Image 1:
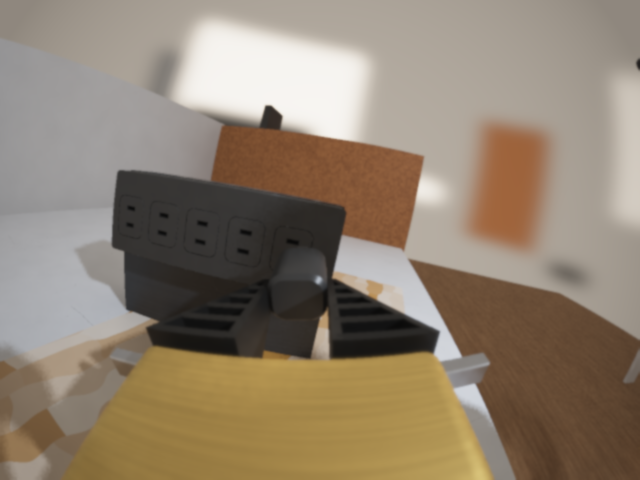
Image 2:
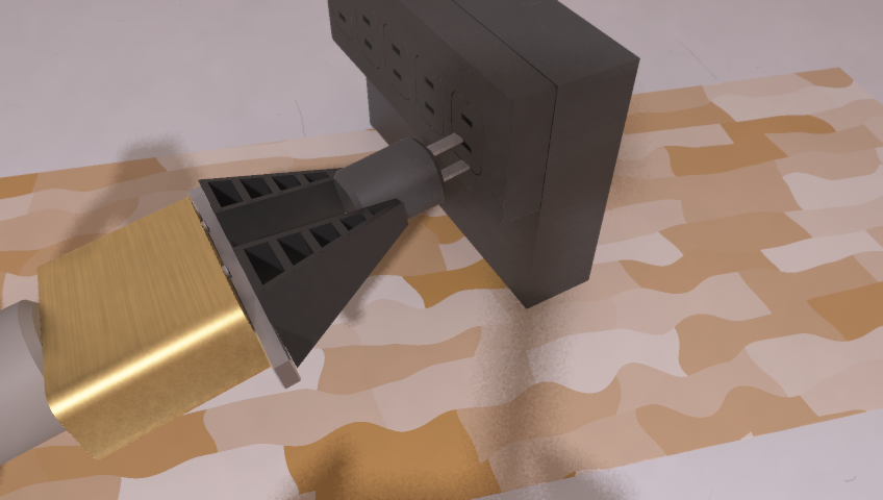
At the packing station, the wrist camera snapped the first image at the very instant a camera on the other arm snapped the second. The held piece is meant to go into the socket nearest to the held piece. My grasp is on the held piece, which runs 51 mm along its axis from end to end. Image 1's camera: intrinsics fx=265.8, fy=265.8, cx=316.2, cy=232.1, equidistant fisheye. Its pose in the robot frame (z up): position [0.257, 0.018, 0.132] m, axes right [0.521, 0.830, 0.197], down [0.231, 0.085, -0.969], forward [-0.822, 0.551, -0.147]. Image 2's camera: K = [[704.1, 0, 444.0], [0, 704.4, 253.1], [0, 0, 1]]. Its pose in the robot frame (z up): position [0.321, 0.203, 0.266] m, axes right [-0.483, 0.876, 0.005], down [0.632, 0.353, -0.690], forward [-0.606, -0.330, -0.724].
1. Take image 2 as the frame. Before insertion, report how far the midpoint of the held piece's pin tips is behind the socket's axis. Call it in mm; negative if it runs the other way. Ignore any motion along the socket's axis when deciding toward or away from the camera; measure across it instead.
-6.1
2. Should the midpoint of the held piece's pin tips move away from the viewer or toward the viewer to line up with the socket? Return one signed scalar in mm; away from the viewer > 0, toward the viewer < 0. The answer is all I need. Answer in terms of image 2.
6.1
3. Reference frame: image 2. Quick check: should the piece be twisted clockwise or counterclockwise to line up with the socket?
clockwise
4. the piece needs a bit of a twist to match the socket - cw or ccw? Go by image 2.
cw
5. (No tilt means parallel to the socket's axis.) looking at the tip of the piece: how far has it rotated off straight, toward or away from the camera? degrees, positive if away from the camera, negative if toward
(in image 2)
-5.5°
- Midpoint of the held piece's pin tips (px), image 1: (303, 256)
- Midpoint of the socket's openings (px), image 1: (291, 251)
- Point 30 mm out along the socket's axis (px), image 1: (286, 264)
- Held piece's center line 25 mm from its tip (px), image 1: (300, 275)
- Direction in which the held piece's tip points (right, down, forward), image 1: [0.01, -0.30, 0.95]
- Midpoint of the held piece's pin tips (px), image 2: (463, 150)
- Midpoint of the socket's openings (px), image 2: (466, 134)
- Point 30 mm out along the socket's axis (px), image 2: (400, 156)
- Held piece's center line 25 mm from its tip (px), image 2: (408, 177)
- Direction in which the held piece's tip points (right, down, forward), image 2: [0.86, -0.46, 0.24]
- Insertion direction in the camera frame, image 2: [0.87, -0.36, 0.35]
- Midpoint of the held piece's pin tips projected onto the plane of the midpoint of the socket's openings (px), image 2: (477, 145)
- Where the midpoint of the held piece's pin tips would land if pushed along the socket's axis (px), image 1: (303, 254)
